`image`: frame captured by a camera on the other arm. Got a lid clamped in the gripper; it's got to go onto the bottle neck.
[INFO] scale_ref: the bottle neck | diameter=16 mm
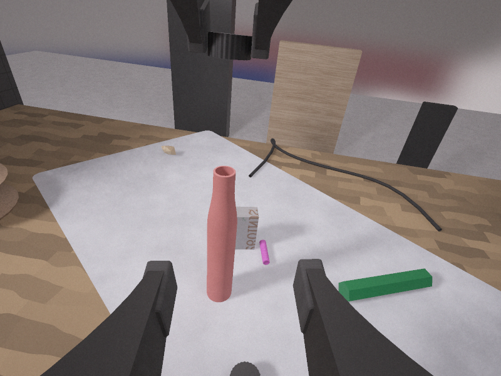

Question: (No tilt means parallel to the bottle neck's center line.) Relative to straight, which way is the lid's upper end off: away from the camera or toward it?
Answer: Its upper end is off away from the camera.

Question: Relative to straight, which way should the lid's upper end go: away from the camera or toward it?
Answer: Its upper end should go toward the camera.

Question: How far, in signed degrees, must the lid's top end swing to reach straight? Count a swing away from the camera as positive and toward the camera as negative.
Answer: -5°

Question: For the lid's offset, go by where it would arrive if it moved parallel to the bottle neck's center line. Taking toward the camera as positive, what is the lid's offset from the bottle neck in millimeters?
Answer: 7.6 mm
